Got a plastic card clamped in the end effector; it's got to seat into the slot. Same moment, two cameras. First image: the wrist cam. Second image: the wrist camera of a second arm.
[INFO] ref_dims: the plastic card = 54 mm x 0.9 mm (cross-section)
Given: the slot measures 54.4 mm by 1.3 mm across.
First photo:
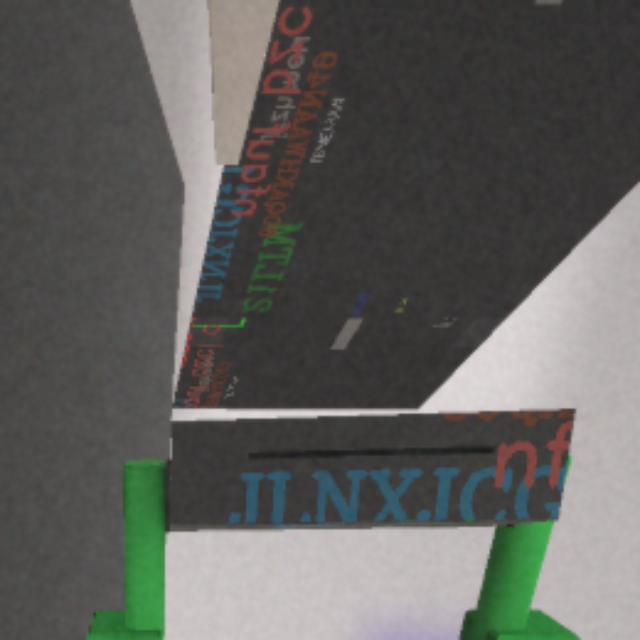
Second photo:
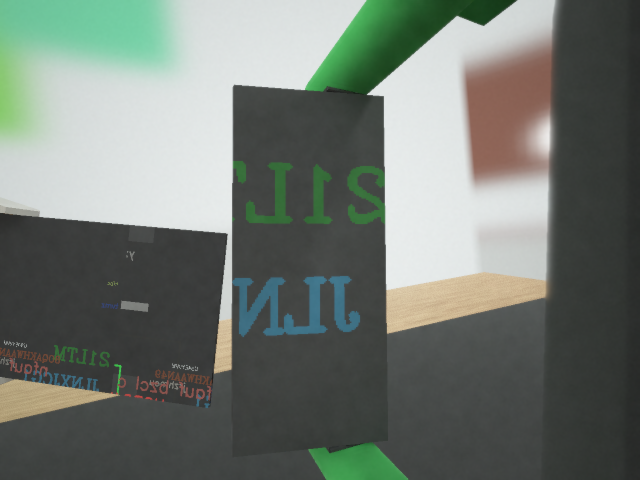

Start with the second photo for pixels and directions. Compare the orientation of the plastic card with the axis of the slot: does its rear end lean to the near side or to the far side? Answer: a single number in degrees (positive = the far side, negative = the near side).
14
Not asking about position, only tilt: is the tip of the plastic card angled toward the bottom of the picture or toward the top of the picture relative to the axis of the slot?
down
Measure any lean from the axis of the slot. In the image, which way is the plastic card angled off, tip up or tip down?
Tip down
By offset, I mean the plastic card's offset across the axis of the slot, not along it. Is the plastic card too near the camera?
No
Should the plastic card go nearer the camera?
Yes
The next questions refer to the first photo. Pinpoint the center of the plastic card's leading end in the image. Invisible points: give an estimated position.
(295, 407)
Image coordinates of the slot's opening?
(370, 452)
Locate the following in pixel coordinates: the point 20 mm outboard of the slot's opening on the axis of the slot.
(398, 437)
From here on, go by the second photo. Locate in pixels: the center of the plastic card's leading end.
(218, 319)
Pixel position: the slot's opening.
(238, 260)
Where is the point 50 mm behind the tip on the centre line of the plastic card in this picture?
(73, 302)
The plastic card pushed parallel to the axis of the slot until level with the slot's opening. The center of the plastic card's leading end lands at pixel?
(241, 318)
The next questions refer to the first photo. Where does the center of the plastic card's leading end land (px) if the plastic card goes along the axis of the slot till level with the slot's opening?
(289, 413)
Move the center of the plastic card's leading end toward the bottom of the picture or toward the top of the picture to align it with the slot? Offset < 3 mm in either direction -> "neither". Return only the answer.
down
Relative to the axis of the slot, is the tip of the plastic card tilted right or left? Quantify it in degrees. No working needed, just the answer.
left, 5°
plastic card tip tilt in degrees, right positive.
-5
